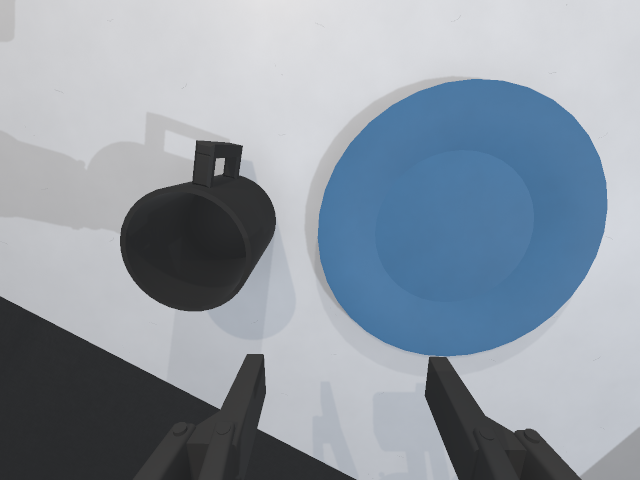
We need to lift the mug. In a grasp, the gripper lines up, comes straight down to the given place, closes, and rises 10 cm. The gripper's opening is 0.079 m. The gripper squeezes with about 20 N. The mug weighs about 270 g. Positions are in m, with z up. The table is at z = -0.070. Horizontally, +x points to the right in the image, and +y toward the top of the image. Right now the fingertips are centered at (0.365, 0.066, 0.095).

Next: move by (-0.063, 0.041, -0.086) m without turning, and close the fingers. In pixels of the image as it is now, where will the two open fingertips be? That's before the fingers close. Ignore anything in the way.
(198, 243) and (307, 244)

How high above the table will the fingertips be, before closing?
0.079 m

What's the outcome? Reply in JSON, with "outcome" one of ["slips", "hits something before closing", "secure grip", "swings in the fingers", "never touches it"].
{"outcome": "secure grip"}
